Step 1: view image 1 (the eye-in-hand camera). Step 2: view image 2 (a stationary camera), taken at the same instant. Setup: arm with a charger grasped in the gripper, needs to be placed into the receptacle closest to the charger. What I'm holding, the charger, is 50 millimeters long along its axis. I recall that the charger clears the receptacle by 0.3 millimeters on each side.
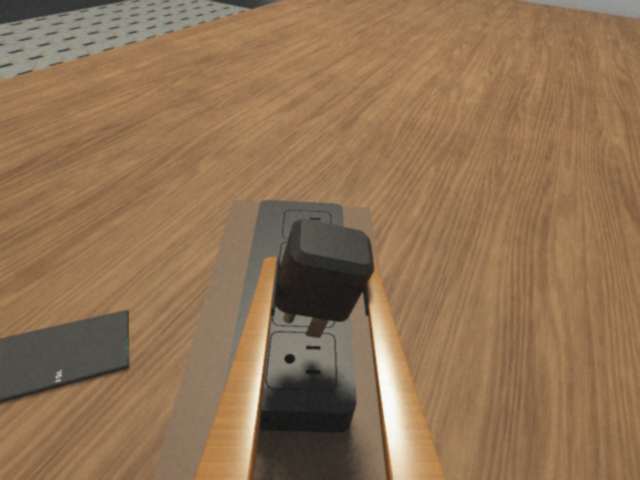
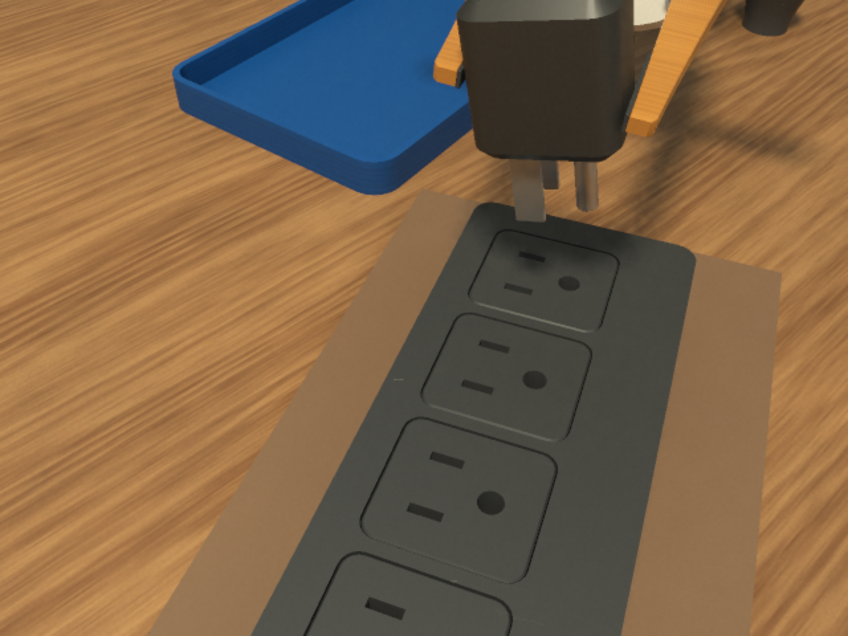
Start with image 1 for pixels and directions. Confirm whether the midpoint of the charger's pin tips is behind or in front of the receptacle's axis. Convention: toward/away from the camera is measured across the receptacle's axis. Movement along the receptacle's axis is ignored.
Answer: Behind
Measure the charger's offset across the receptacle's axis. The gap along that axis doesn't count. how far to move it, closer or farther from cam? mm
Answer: closer, 3.4 mm
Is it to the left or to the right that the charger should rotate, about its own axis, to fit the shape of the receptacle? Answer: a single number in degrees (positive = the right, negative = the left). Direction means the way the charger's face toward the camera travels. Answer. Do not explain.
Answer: 0
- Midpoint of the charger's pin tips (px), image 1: x=301, y=321
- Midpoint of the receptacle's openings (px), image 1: x=302, y=359
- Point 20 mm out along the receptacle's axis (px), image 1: x=303, y=335
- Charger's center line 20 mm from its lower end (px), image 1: x=313, y=293
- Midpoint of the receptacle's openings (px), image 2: x=545, y=277
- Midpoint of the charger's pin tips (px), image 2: x=561, y=205
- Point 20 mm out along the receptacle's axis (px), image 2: x=556, y=212
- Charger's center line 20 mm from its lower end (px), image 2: x=554, y=124
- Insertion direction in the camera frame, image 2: [-0.02, 0.71, 0.71]
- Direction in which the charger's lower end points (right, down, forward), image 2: [0.17, 0.75, 0.64]
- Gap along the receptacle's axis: 24.9 mm
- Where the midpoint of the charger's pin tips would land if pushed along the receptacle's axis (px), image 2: x=547, y=287
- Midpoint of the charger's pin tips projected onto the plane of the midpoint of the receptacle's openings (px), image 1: x=299, y=352
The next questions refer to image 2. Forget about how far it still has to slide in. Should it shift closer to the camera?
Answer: No
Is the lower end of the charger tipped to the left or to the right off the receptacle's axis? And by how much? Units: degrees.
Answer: 12° right
